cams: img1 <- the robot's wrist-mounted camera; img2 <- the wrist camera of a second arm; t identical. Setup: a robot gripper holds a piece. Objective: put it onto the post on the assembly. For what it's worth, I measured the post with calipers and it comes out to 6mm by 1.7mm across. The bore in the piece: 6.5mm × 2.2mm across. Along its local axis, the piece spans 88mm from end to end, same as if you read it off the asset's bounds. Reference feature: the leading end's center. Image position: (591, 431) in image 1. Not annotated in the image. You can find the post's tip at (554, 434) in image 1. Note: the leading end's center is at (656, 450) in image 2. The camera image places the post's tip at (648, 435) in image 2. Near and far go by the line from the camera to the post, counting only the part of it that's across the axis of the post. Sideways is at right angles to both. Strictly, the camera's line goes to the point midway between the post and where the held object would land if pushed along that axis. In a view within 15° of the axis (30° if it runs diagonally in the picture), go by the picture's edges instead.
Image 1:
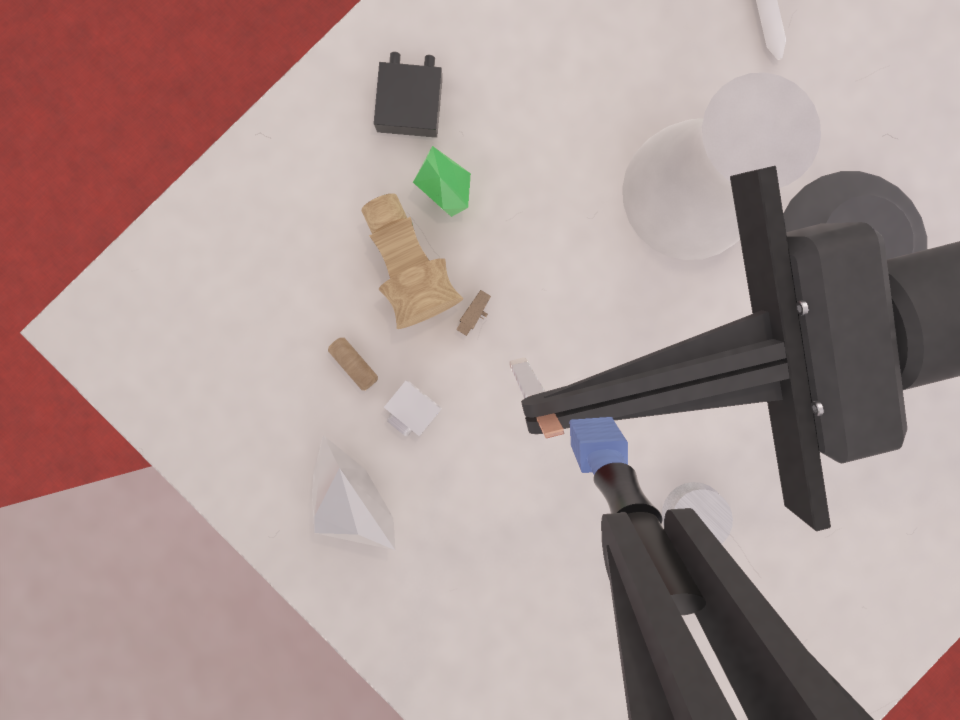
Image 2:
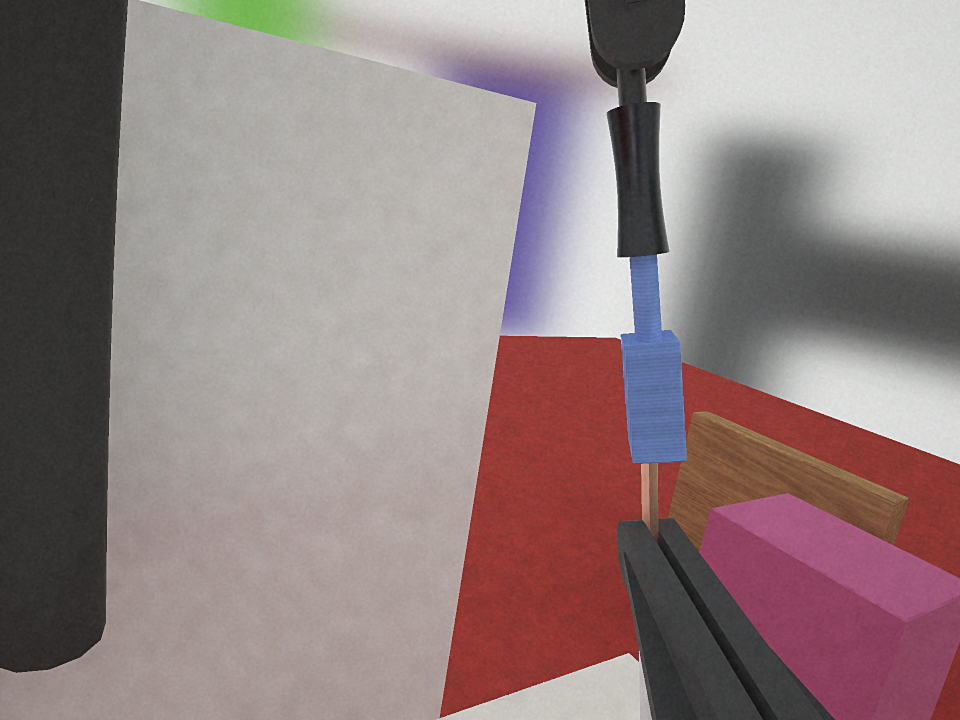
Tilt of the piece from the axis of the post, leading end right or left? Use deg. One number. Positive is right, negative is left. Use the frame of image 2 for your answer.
+3.0
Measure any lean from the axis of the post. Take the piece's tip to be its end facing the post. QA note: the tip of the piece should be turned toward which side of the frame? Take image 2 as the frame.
Left
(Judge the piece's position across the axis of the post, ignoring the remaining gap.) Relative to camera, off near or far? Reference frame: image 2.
Near
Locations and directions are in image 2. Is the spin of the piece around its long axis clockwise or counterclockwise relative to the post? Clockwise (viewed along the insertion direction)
Clockwise
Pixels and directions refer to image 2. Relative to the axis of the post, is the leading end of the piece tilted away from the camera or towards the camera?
Towards
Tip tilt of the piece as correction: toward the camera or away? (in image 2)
As correction, the tip should be tilted 1.6° away from the camera.
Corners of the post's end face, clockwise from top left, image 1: (545, 434), (563, 429), (564, 434), (546, 438)
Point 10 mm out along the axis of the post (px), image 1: (559, 444)
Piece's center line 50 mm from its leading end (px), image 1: (629, 506)
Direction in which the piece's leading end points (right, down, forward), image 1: [-0.01, -0.24, 0.97]
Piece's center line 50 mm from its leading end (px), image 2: (636, 156)
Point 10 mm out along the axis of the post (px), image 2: (648, 385)
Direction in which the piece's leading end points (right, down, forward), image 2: [0.11, 0.98, 0.18]
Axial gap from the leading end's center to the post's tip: 1.2 mm
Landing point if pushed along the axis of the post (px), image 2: (656, 457)
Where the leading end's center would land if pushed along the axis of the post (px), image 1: (590, 430)
